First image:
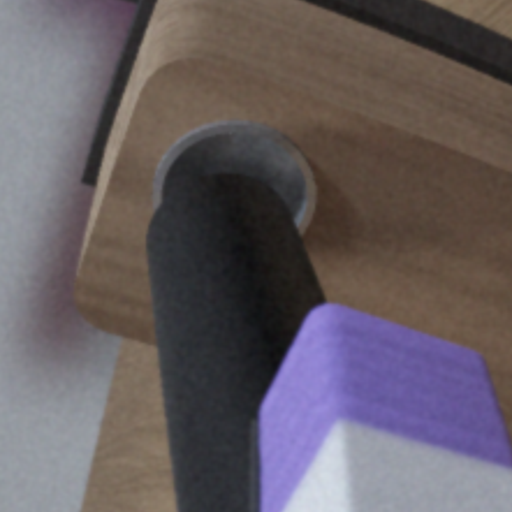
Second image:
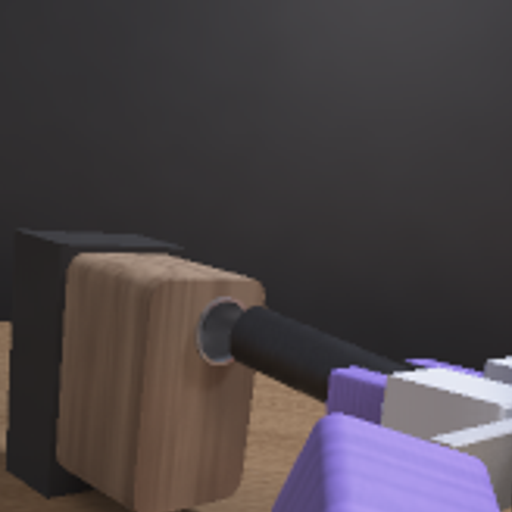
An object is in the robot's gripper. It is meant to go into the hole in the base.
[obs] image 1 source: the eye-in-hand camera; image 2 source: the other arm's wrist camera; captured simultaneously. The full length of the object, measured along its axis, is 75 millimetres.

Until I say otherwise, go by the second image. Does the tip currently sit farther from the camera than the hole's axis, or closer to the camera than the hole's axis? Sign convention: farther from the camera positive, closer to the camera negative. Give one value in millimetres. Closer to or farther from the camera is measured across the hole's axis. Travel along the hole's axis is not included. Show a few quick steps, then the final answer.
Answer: The second image: tip at [250, 334], hole at [224, 332]
The first image: tip at [221, 241], hole at [234, 198]
Let g be the gap along the axis, d the offset away from the second image's camera, and s the offset downward in the second image
s ≈ -2.0 mm
In the second image it looks 8.5 mm out along the axis: 0.68 g + 0.73 d = 8.5
In the first image it looks 5.6 mm out along the axis: 0.49 g - 0.68 d + 0.55 s = 5.6
Solving: g = 13.0 mm, d = -0.5 mm
Answer: -0.5
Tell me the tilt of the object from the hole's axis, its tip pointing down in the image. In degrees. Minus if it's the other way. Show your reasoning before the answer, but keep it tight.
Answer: Tip at [250, 334]
30 mm back along its center line: [318, 365]
If it were straight, that would be at [315, 357]
The difference has a component of 6.8 px down in the image
At about 3.23 px/mm, that's 6.8 / 3.23 = 2.1 mm
Its rear end leans asin(2.1 / 30) = 4° that way, so its tip points up in the image
Answer: -4
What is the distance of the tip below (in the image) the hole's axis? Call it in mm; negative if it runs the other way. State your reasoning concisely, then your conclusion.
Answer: Tip at [250, 334], hole at [224, 332]
Gap along the axis ≈ 13.0 mm
Pushed straight in, it lands at [225, 326]
Its miss has a component of 5.9 px up in the image
Scale that way ≈ 2.93 px/mm
Offset = 5.9 / 2.93 = 2.0 mm
Answer: -2.0
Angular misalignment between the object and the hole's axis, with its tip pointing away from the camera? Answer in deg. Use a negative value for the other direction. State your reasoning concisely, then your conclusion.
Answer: If it were straight, the object would be seen about 45° from end-on
It's seen about 51° from end-on
Its rear end leans 51 - 45 = 6° farther from the camera, so its tip points closer to the camera
Answer: -6
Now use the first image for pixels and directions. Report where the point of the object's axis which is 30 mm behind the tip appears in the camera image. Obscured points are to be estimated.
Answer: [256, 379]
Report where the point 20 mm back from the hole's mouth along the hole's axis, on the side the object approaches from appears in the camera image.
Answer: [236, 275]
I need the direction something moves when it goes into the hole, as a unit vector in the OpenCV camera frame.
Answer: [-0.04, -0.62, 0.79]
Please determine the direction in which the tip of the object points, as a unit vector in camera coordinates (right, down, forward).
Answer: [-0.16, -0.58, 0.80]
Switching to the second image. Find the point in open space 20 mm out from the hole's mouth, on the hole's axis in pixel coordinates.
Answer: [264, 346]
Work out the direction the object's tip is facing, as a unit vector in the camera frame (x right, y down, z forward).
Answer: [-0.73, -0.38, 0.57]
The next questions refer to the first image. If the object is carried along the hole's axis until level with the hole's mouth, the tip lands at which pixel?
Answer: [220, 194]
